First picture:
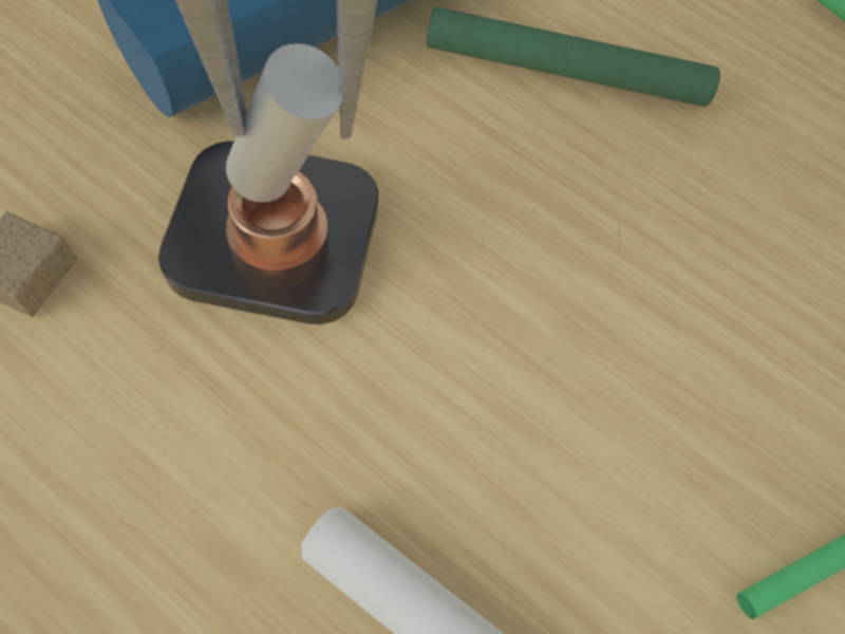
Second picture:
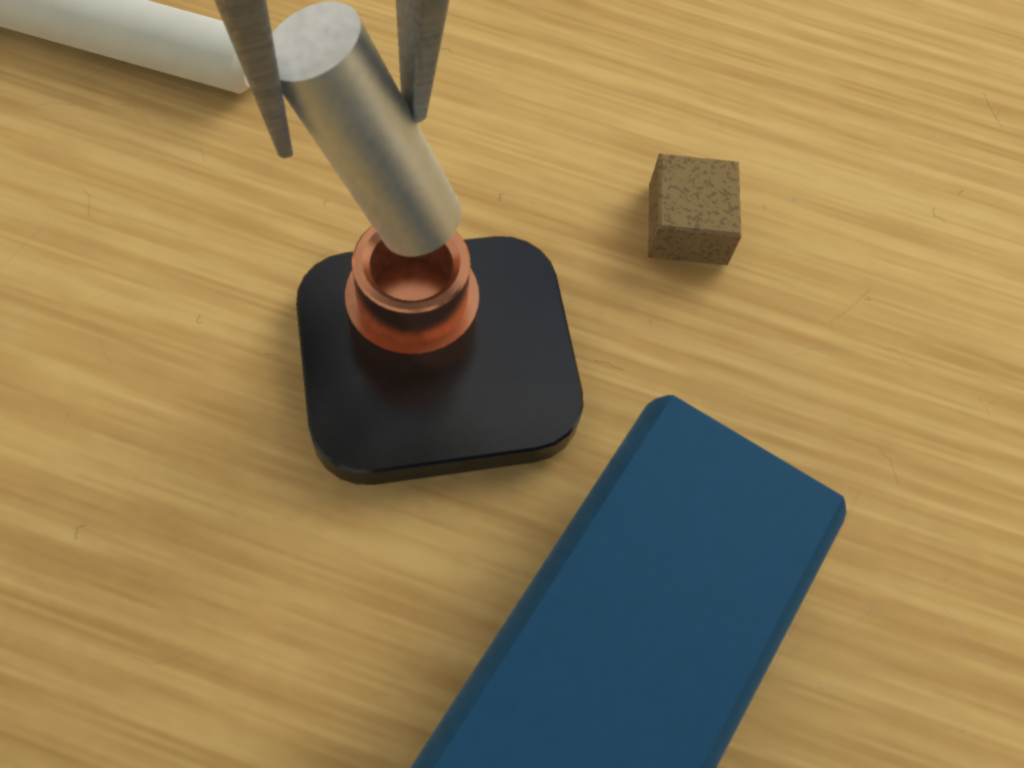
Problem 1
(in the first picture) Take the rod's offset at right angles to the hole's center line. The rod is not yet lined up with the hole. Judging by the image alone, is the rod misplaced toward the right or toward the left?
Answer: Toward the left
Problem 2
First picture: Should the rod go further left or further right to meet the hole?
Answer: right
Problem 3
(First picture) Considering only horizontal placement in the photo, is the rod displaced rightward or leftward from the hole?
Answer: It's displaced leftward.
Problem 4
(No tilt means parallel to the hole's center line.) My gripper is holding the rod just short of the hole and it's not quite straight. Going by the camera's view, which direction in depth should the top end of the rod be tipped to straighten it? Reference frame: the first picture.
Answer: Away from the camera
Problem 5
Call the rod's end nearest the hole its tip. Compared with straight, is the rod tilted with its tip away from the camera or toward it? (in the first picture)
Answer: It's tilted with its tip away from the camera.
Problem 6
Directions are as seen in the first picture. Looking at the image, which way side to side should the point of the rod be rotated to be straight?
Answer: Right
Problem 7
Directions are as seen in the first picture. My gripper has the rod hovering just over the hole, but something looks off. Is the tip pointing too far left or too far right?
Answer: Too far left.
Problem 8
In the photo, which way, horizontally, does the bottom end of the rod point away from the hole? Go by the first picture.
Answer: Left
